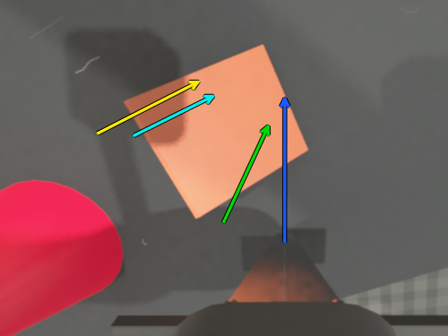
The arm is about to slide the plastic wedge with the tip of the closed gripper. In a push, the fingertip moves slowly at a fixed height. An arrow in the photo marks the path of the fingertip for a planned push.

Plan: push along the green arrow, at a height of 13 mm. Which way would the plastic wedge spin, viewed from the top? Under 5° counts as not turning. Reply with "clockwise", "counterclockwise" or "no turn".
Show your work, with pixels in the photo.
The push goes from (223, 222) to (268, 126).
In the photo, it goes mostly up.
The center of mass is at (217, 134).
The push's line passes right of the center of mass.
Pushing up, right of the center of mass, turns it counterclockwise.
Answer: counterclockwise
